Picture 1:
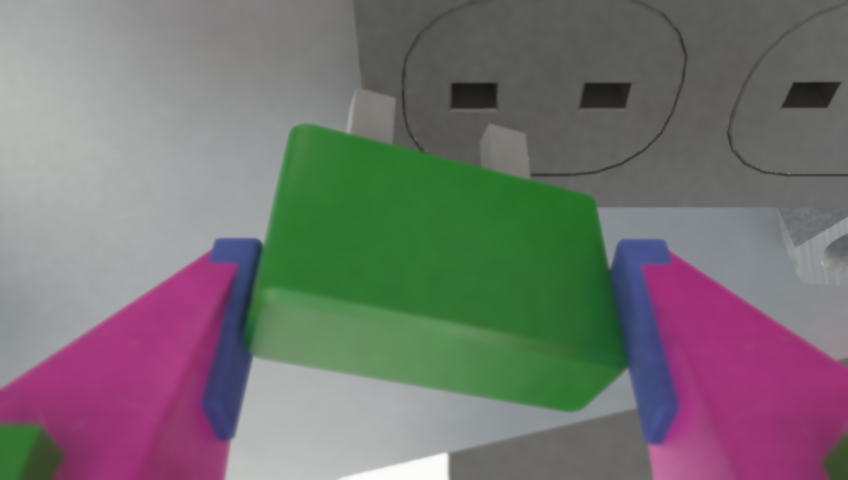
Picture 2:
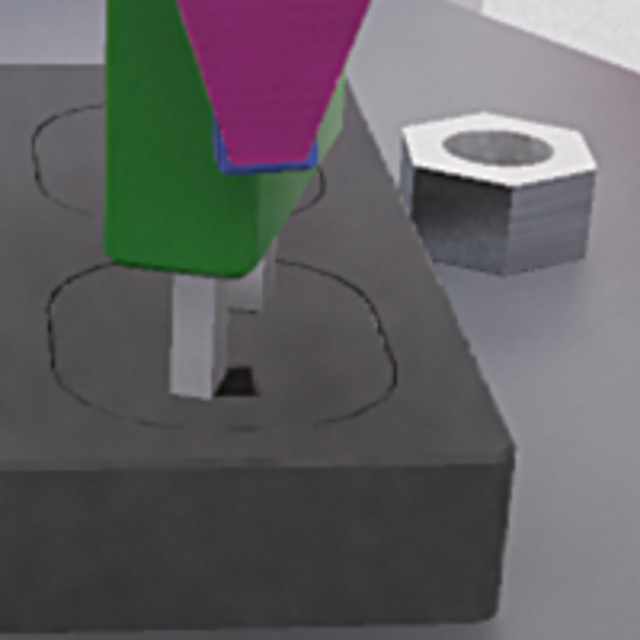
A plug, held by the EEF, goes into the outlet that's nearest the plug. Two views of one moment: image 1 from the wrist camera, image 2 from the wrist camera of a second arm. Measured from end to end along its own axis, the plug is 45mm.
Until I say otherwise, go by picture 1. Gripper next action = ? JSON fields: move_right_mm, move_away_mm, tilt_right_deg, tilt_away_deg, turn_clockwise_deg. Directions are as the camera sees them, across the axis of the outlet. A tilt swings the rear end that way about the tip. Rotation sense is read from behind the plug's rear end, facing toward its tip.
{"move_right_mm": 16.7, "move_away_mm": 3.2, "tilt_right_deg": 0, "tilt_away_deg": 0, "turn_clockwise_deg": -19}
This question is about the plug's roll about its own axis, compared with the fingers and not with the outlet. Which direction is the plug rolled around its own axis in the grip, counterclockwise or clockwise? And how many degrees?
19° clockwise
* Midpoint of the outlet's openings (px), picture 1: (539, 97)
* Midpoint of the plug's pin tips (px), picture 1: (439, 118)
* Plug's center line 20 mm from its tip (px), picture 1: (438, 210)
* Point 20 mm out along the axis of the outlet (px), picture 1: (552, 182)
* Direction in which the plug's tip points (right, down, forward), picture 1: [0.02, -0.76, 0.65]
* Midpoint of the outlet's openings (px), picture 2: (218, 336)
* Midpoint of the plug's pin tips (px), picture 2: (224, 343)
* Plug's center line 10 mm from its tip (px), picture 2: (228, 251)
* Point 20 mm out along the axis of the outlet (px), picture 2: (225, 162)
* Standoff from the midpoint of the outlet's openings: 7 mm
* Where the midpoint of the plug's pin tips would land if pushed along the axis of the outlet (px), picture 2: (222, 403)
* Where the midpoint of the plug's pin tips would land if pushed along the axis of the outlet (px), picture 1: (439, 91)
